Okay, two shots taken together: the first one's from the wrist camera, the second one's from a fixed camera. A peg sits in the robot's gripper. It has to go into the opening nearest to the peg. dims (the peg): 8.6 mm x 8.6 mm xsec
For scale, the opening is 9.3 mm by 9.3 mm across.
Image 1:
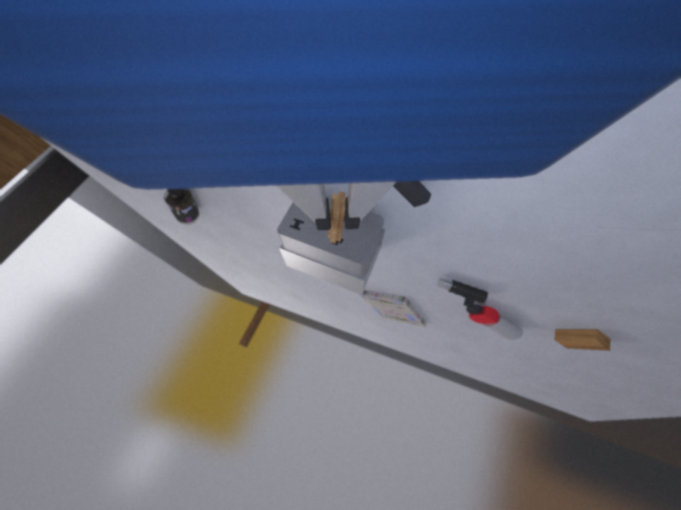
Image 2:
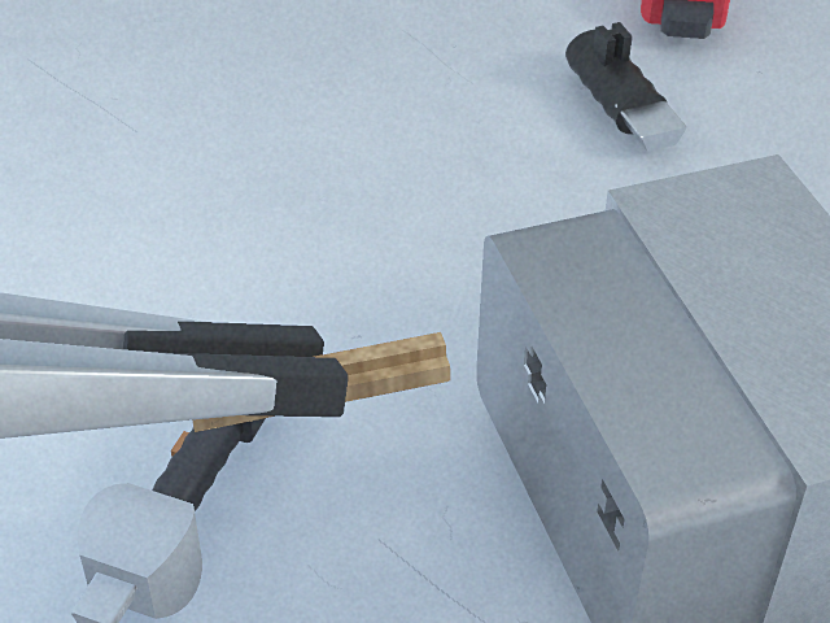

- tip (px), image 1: (334,237)
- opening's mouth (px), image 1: (337,238)
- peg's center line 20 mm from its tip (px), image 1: (336,221)
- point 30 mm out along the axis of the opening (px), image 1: (335,216)
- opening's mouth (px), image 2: (534,374)
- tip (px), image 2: (444,356)
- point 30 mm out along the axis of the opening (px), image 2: (373,413)
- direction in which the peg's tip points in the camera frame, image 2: [0.97, -0.19, 0.14]
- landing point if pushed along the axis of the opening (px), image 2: (533,336)
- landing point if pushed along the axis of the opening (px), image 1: (335,248)
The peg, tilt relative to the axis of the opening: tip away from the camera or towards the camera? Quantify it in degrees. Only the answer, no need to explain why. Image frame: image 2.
towards, 5°
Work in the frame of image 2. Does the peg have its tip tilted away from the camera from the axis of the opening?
no
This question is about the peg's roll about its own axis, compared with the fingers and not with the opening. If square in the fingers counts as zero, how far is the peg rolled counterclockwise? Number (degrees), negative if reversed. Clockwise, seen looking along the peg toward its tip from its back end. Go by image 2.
-20
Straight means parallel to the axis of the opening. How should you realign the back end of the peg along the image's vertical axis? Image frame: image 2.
Tilt it down
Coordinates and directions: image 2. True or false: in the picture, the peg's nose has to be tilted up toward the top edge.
True
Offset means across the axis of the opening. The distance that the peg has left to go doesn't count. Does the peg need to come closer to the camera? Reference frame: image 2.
No.
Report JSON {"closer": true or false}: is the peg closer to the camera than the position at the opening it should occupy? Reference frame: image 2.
{"closer": true}
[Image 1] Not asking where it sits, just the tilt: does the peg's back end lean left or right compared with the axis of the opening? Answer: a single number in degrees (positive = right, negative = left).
5
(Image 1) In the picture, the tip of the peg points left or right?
left
